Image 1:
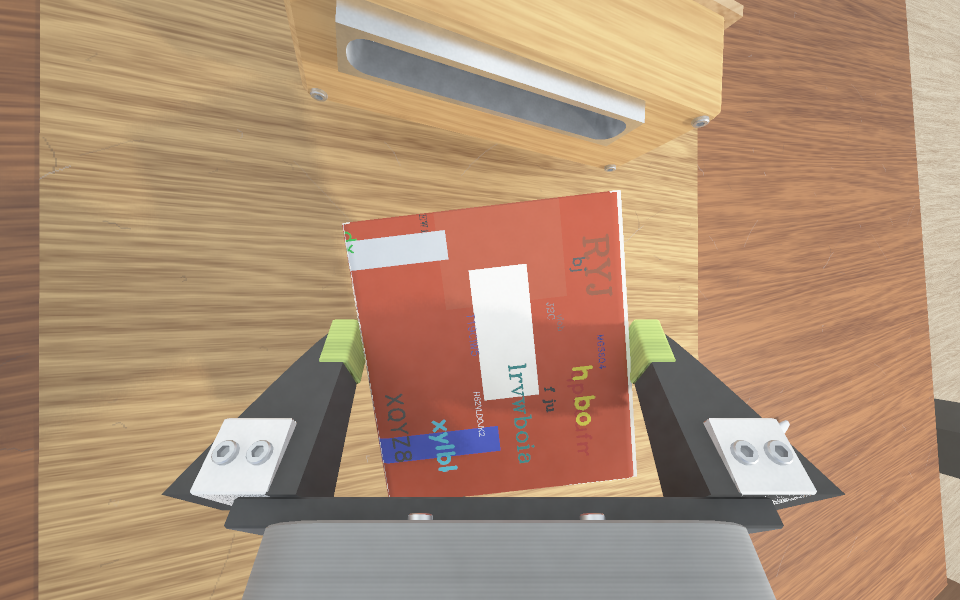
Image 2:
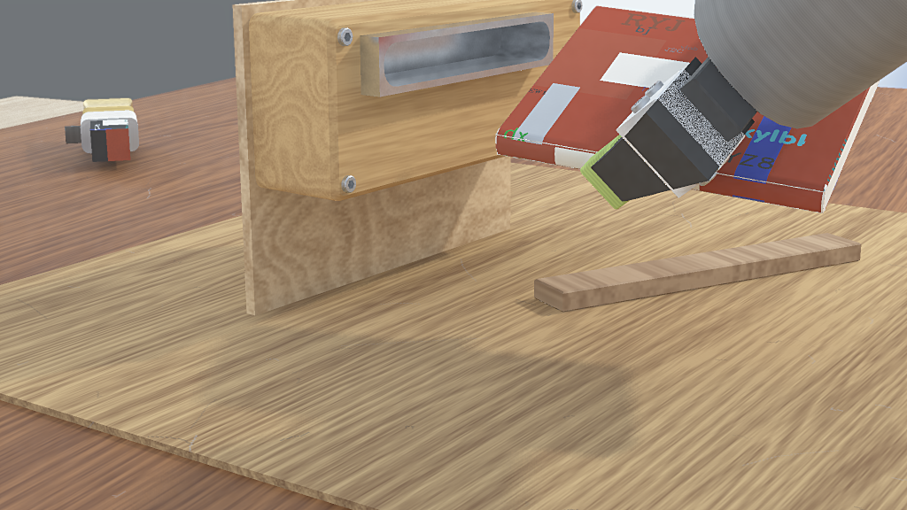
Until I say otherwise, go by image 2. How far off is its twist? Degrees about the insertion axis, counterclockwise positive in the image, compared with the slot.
+21
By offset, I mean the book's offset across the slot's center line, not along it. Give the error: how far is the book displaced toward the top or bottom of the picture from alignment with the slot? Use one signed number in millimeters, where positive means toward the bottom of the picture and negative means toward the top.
+5.3 mm
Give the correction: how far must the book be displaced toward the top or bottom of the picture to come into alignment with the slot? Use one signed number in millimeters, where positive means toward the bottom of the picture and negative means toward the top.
-5.3 mm
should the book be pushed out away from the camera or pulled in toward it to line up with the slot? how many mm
pushed out away from the camera, 3.9 mm
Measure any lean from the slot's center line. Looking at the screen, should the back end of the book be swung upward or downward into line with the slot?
upward
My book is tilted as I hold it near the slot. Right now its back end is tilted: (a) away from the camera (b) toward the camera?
a
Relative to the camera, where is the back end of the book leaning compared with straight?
Away from the camera
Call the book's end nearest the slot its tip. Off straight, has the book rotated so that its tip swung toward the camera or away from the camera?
Toward the camera
